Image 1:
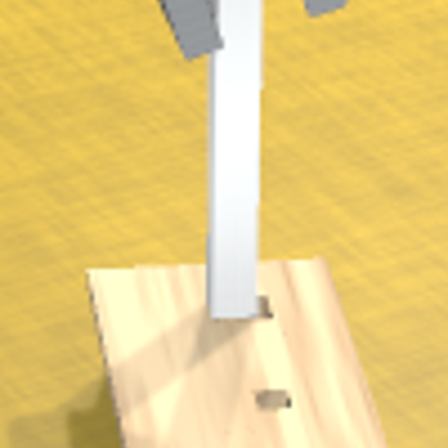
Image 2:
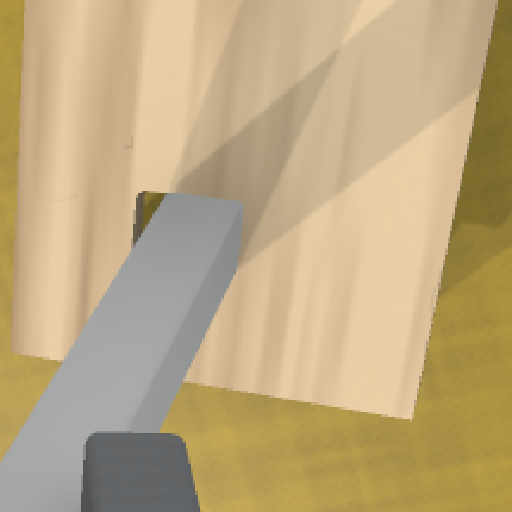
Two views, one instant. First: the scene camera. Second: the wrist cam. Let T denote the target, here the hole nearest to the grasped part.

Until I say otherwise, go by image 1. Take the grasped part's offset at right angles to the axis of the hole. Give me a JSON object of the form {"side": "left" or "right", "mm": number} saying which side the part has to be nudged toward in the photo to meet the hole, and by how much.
{"side": "right", "mm": 3}
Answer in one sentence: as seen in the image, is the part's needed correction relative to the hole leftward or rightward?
Its needed correction is rightward.
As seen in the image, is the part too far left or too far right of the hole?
Too far left
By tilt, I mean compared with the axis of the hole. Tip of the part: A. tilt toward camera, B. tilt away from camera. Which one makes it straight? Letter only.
B
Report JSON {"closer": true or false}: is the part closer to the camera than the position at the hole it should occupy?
{"closer": true}
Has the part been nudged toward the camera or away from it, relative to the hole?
Toward it
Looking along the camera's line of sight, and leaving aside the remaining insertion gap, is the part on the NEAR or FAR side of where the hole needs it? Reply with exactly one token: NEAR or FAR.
NEAR
